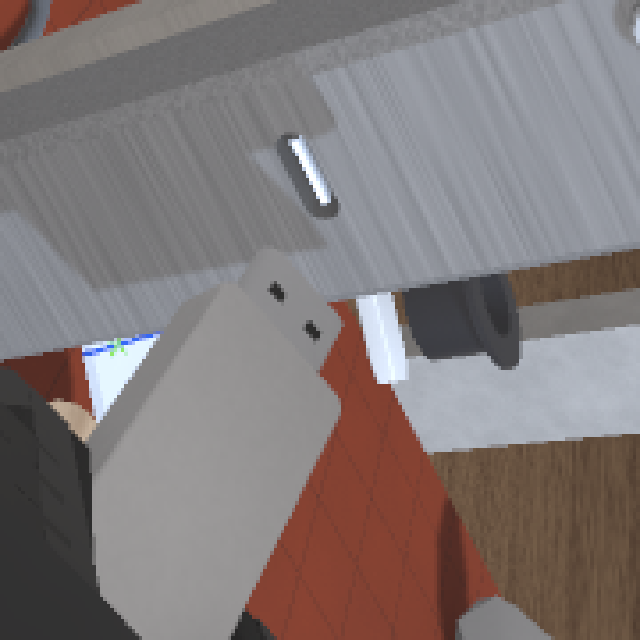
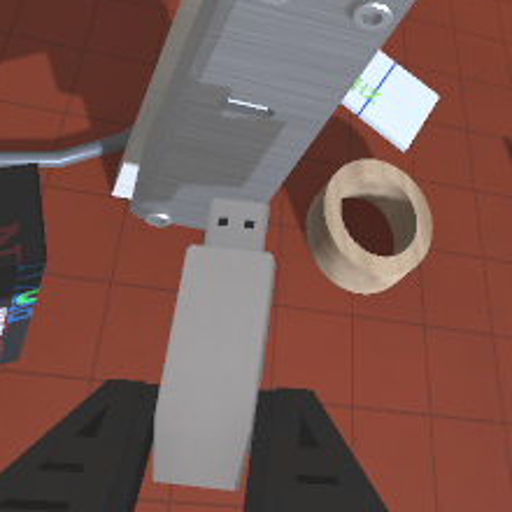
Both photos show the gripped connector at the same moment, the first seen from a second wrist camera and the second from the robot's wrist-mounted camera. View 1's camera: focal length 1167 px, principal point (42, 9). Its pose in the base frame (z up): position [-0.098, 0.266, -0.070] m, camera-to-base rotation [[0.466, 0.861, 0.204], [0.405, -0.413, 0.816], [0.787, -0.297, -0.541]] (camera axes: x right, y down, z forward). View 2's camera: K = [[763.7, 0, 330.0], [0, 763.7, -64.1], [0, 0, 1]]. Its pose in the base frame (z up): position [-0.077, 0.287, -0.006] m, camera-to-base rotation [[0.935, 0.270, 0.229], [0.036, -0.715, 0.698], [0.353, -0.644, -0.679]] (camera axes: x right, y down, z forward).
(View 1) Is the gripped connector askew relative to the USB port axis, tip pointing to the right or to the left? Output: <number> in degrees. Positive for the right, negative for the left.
7

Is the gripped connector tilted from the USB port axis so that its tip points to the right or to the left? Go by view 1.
Right

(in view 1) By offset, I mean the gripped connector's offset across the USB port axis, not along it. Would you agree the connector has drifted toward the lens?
Yes

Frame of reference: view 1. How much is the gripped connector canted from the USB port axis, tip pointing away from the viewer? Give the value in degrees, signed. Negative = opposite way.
-6

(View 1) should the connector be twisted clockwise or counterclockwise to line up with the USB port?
clockwise

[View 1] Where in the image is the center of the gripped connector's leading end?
(300, 288)

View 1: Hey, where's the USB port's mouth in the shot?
(307, 176)

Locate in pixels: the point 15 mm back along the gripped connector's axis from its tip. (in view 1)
(214, 433)

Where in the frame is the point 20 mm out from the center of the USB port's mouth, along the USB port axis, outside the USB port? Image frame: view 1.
(247, 321)

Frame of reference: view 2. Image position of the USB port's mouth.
(247, 108)

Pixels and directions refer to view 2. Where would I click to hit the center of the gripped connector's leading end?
(240, 201)

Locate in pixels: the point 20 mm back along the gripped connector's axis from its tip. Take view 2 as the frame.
(215, 361)

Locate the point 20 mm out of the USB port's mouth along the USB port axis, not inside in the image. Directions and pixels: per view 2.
(231, 231)

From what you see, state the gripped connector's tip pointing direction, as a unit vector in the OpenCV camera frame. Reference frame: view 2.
[0.09, -0.81, 0.58]

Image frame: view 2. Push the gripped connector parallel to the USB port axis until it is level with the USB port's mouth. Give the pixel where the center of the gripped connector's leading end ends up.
(253, 97)

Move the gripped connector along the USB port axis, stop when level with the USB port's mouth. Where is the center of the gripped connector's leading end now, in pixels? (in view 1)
(345, 167)
